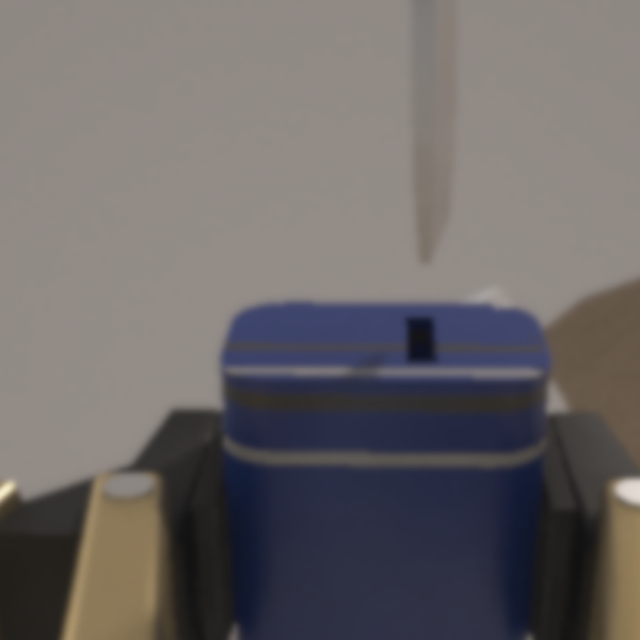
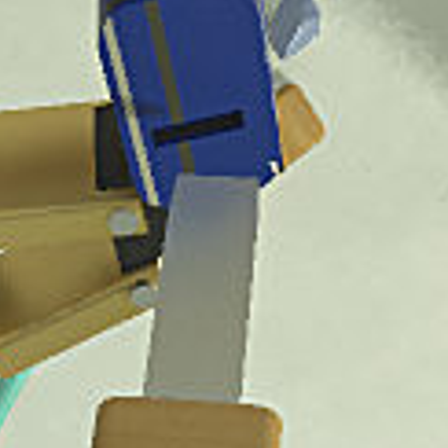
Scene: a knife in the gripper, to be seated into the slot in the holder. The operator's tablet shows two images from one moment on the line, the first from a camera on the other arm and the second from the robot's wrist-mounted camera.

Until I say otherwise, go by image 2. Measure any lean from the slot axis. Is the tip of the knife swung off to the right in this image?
Yes.

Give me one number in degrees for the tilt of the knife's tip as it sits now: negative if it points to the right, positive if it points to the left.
-8°

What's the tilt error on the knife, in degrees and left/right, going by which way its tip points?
8° right

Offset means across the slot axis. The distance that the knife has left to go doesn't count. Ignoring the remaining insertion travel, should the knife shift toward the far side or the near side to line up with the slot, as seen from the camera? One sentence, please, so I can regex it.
It should shift toward the near side.

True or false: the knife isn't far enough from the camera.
False

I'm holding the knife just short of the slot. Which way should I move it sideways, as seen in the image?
Left.

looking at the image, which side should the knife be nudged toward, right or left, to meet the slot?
left

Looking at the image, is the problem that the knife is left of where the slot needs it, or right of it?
It's right of it.

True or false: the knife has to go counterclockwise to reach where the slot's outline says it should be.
True.

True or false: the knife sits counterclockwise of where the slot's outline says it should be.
False.

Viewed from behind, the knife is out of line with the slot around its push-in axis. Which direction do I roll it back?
Counterclockwise
